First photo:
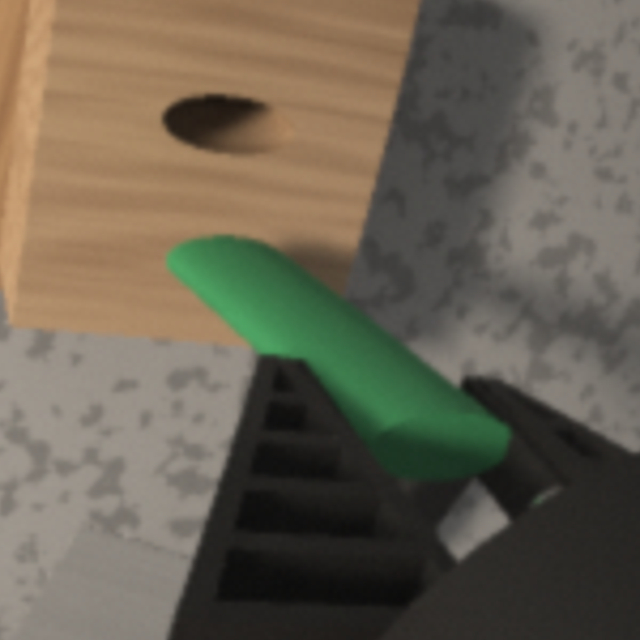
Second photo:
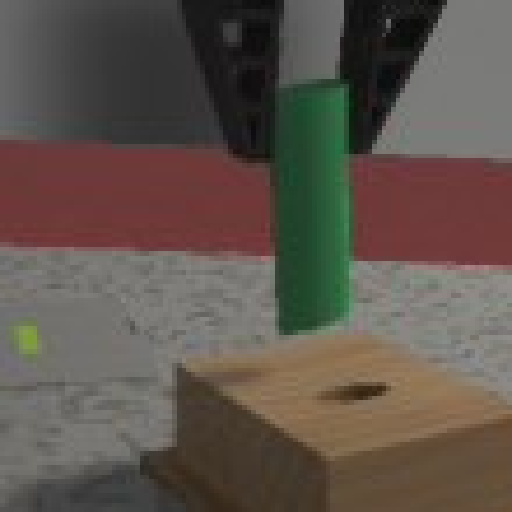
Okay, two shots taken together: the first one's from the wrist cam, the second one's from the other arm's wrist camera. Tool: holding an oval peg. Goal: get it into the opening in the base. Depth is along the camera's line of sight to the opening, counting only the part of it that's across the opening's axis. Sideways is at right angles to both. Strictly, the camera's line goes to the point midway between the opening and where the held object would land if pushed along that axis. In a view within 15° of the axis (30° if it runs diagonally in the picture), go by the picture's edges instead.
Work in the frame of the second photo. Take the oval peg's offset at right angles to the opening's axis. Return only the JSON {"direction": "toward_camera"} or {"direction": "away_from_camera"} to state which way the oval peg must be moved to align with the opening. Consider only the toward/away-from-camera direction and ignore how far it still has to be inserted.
{"direction": "toward_camera"}
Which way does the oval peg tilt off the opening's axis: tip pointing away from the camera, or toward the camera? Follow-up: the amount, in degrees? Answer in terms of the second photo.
Away, 12°
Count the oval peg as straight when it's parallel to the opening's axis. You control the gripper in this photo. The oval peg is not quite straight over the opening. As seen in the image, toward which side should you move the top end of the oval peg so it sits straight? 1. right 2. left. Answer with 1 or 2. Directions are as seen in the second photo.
1
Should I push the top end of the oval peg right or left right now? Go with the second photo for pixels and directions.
Right
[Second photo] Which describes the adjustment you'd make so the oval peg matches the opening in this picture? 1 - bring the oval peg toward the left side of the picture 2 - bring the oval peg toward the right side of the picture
2
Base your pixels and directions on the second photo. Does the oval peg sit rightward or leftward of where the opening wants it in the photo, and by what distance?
Leftward, 10 mm
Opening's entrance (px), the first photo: [229, 125]
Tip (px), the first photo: [227, 262]
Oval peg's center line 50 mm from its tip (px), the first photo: [394, 402]
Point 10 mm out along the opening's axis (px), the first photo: [246, 147]
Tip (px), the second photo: [313, 320]
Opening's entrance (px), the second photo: [351, 393]
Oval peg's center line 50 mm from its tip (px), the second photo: [308, 134]
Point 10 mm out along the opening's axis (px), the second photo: [353, 354]
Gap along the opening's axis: 14 mm
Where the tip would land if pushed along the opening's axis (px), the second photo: [311, 370]
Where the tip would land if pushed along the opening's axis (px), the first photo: [207, 225]
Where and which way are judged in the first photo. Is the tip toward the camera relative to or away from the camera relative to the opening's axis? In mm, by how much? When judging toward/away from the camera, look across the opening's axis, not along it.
Away, 13 mm
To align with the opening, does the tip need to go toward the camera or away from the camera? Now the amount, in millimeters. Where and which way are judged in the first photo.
Toward, 13 mm
